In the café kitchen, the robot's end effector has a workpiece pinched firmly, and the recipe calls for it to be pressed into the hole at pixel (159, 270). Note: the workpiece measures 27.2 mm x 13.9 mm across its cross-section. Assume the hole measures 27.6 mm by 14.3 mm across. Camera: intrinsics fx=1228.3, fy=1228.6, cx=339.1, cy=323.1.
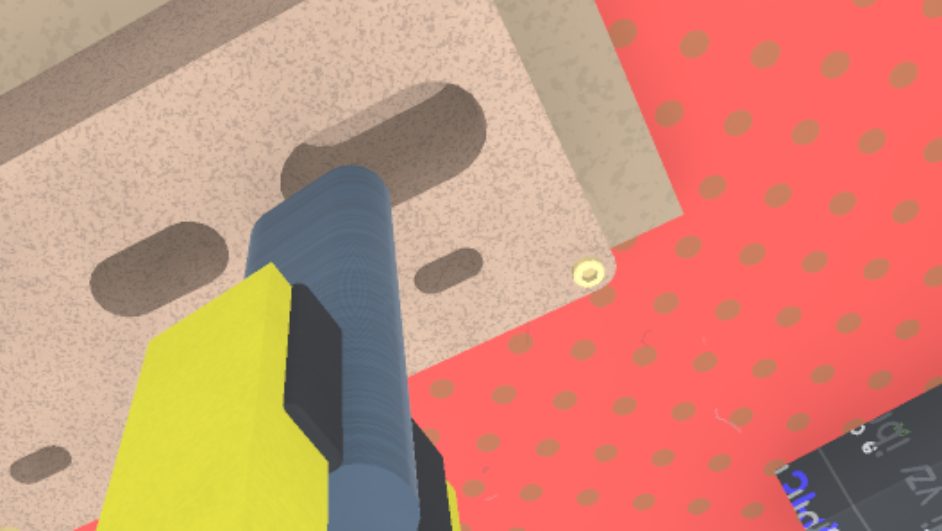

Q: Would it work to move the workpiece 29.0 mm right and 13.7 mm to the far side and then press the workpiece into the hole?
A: Not yet. That move goes the wrong way. Tilt the workpiece's rear end 5 degrees right and 7 degrees to the far side, pivoting on its tip. Roll it 7 degrees clockwise, as seen from its rear end. Shift the workpiece 29.0 mm left and 13.7 mm to the far side. Then push it straight in.
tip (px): (319, 222)
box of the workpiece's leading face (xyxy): [249, 165, 390, 277]
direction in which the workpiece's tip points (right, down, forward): [0.00, -0.47, 0.88]
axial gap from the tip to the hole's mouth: 6.5 mm
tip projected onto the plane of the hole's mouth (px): (317, 204)
